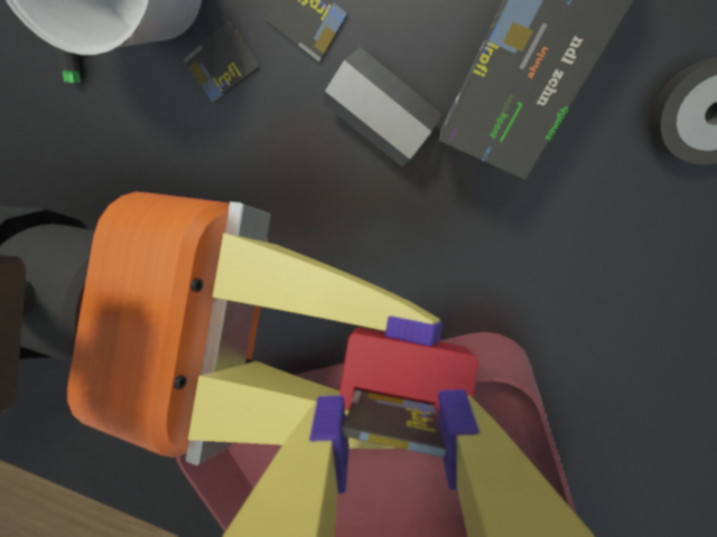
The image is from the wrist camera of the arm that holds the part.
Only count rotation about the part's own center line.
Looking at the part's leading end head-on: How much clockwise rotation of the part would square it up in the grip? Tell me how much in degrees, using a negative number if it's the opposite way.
13
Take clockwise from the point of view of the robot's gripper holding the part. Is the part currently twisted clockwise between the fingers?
Yes
